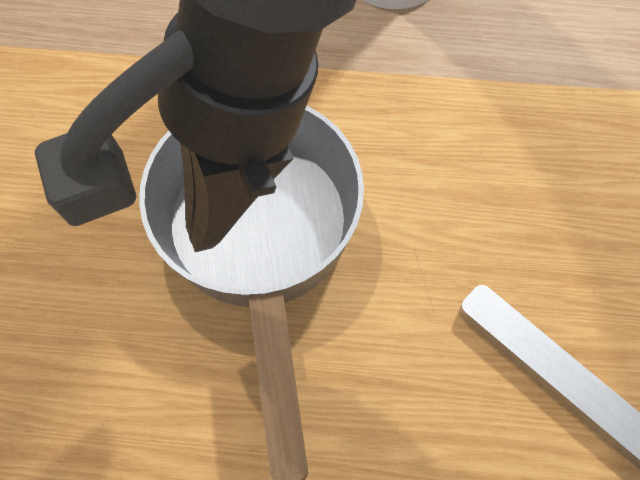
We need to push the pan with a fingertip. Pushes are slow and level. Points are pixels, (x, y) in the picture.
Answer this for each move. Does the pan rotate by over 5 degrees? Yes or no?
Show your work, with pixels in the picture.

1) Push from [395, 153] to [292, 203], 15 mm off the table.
Center of mass: [257, 219]
Looking along the push, its line passes 1 mm right of the center of mass.
That leaves almost no lever to turn it.
Answer: No
